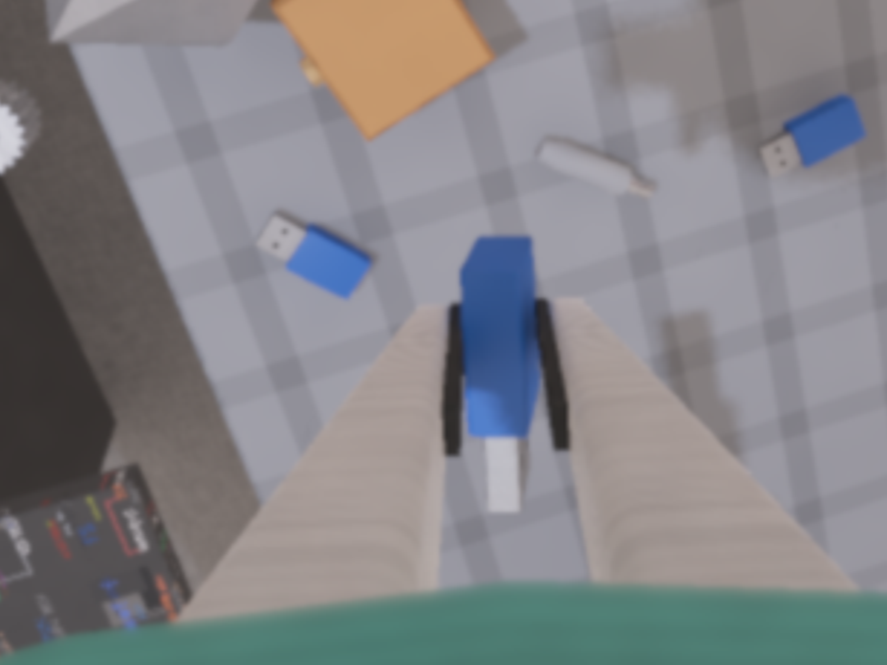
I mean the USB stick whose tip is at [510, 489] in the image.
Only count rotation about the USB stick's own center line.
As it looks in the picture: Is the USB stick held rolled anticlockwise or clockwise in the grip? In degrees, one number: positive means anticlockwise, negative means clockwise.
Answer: -9
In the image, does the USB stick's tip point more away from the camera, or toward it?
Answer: Away
